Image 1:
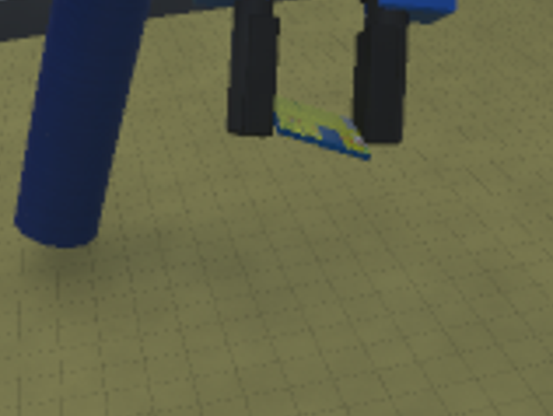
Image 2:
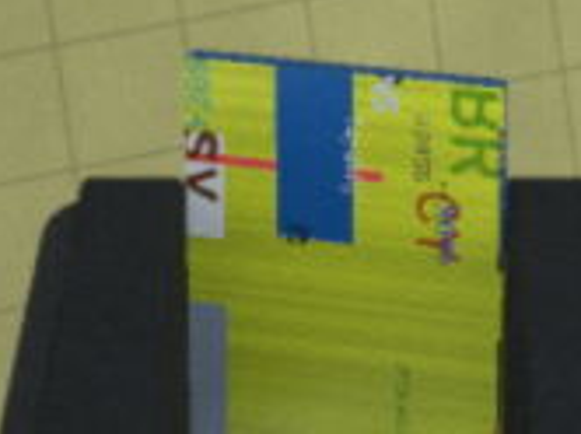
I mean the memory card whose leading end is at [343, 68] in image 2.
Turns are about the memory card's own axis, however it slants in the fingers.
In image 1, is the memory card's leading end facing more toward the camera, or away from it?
Toward

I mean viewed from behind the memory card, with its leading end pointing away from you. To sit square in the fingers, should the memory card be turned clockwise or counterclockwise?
Clockwise

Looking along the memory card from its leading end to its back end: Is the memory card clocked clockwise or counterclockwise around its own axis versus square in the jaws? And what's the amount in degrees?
Clockwise, 13.5 deg
